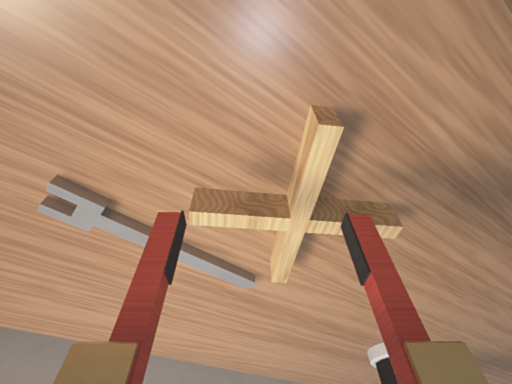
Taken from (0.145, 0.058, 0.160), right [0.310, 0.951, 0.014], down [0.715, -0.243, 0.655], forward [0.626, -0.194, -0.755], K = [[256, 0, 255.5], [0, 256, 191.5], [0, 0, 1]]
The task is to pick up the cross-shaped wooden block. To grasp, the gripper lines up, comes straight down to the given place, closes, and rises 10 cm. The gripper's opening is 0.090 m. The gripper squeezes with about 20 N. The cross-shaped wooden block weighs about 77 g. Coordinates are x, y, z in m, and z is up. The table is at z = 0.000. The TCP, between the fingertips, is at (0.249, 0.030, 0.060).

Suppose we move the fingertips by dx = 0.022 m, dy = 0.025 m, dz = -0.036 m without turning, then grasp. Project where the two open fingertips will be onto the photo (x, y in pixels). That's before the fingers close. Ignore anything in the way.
(242, 192) and (367, 194)

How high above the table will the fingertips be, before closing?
0.023 m

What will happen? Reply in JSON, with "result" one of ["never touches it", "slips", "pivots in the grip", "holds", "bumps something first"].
{"result": "holds"}
